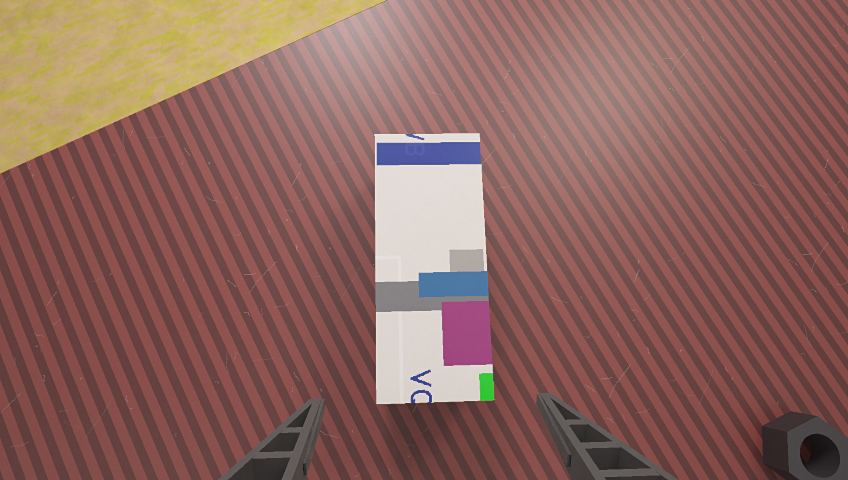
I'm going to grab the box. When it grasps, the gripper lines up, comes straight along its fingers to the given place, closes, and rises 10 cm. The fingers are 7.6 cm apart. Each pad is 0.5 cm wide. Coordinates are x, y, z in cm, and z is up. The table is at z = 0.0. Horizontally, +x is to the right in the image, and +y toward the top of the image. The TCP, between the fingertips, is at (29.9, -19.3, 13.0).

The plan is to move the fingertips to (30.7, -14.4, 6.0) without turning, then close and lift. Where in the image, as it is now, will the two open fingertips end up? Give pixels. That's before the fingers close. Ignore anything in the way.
(365, 287) and (509, 285)

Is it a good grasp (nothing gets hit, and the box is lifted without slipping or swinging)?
Yes.

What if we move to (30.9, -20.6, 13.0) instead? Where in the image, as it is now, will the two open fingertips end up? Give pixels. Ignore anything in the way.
(350, 441) and (564, 435)
